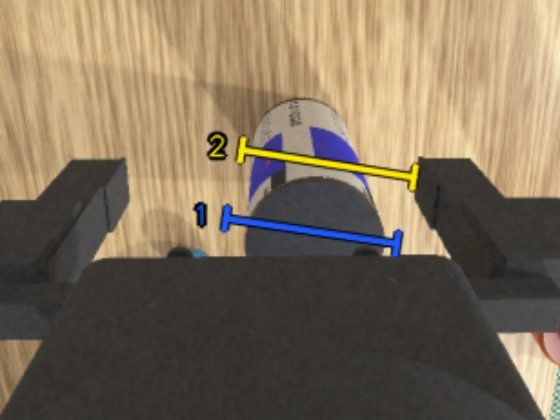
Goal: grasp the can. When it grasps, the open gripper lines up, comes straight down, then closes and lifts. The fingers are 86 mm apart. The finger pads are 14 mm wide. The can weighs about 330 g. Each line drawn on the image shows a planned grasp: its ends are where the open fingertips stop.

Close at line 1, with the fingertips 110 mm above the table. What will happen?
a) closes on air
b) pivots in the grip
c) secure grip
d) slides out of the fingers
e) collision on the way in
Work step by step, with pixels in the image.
Open fingertips: (226, 218) and (396, 243)
Way in: clear.
The fingers overlap it by 12 mm from their tips.
Width at the pads: 65 mm
Once gripped, the pads press on it head-on.
Weight: about 330 g
Center of mass: (306, 183), 1 mm horizontally from the middle of where it's gripped
The pads can hold that.
Answer: c
